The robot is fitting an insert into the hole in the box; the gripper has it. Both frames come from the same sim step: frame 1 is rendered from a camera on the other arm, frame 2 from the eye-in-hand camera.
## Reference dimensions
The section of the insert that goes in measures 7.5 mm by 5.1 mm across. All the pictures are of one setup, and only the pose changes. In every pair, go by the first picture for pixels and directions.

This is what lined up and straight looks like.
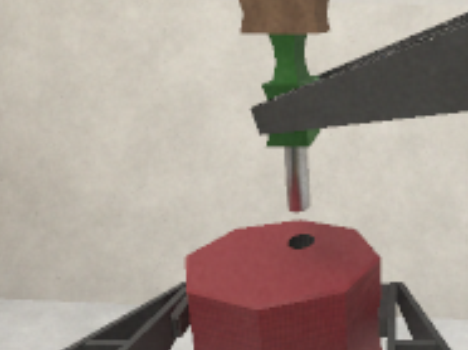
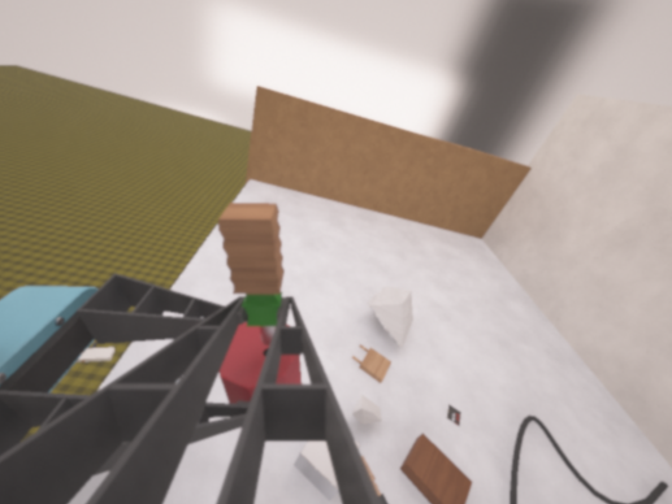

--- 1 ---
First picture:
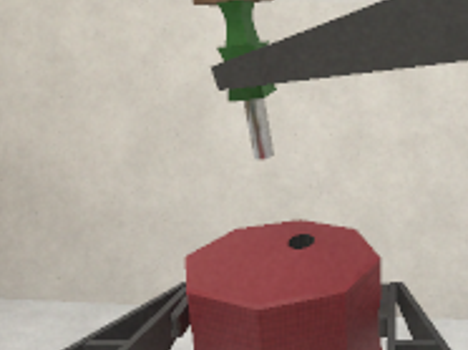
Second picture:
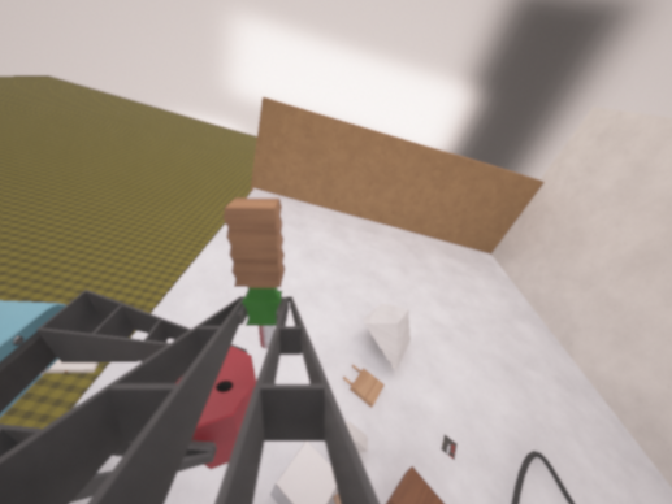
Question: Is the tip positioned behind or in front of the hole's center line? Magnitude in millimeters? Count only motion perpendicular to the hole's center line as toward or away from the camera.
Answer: Behind, 21.9 mm
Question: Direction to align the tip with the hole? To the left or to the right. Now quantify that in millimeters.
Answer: Right, 7.5 mm
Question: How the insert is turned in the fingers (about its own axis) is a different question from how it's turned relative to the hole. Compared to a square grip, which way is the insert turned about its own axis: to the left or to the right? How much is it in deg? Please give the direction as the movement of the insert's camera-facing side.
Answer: 0°
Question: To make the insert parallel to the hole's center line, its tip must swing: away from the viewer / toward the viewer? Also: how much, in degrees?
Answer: Away, 1°
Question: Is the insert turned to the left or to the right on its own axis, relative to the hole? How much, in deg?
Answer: Right, 3°
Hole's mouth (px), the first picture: (301, 241)

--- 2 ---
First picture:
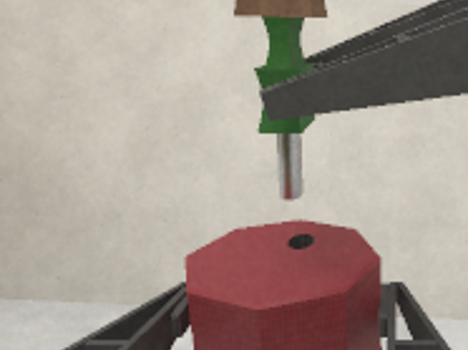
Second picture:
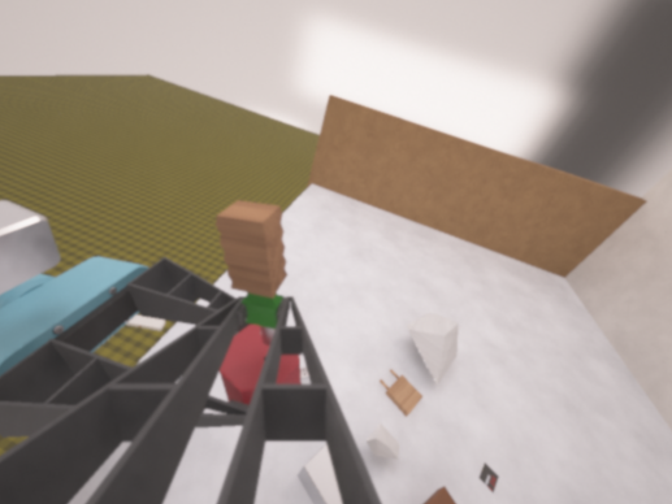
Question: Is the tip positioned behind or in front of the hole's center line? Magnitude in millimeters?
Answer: In front, 0.5 mm
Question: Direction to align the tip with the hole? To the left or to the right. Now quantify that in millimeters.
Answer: Right, 1.6 mm
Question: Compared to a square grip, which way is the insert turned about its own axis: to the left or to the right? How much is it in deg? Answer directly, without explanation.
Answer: Left, 16°
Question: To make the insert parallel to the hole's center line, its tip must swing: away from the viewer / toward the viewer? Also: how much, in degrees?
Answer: 0°
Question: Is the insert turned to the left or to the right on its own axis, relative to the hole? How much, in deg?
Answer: Left, 1°
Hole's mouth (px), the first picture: (301, 241)
